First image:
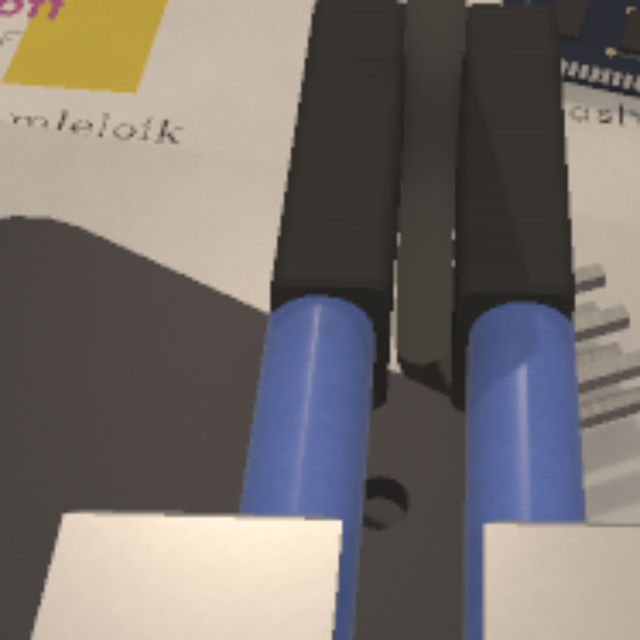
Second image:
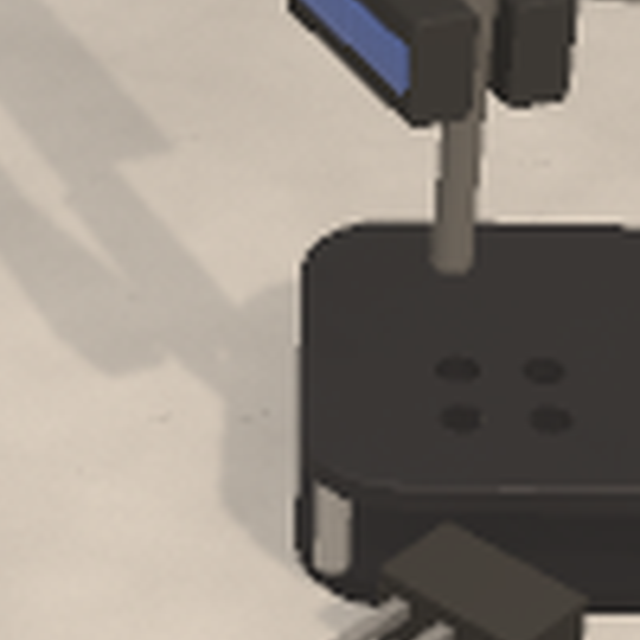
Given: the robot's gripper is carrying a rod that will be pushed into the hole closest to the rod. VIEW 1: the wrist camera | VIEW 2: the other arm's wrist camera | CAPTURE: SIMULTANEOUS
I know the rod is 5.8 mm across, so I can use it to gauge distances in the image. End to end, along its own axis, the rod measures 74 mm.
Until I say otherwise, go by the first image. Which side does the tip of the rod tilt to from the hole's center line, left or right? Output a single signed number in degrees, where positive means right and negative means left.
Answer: 1.0
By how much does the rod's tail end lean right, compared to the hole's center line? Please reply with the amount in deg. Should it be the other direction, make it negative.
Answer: -1.0
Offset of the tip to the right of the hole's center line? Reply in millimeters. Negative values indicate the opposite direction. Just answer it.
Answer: 3.6
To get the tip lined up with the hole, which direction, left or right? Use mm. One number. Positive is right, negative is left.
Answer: -3.6
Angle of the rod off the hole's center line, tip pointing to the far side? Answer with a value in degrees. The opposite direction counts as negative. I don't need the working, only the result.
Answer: -1.0
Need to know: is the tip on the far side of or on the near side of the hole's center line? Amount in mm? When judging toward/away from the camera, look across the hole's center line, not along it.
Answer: Far side, 0.4 mm
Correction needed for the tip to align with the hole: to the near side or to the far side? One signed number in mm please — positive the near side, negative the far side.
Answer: 0.4
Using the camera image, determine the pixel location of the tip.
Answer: (421,342)
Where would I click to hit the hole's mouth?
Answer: (379,502)
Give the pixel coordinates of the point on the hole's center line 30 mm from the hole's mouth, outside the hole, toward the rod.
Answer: (388,329)
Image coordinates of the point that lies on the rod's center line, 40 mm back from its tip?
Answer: (434,54)
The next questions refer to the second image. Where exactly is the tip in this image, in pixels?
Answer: (450,262)
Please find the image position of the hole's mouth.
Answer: (461,418)
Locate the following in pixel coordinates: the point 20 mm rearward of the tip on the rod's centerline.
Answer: (462,134)
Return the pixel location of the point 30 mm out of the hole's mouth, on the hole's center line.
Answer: (472,240)
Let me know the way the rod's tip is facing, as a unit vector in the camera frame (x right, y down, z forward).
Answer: [-0.06, 0.81, 0.58]
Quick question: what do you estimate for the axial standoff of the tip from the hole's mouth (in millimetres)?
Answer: 27.5 mm
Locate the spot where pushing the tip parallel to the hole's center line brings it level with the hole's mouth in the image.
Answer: (441,425)
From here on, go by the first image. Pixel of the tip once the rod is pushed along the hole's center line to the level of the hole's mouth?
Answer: (410,500)
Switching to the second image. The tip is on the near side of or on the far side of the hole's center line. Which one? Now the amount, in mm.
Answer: Near side, 2.2 mm
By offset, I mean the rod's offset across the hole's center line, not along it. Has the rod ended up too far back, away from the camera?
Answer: No
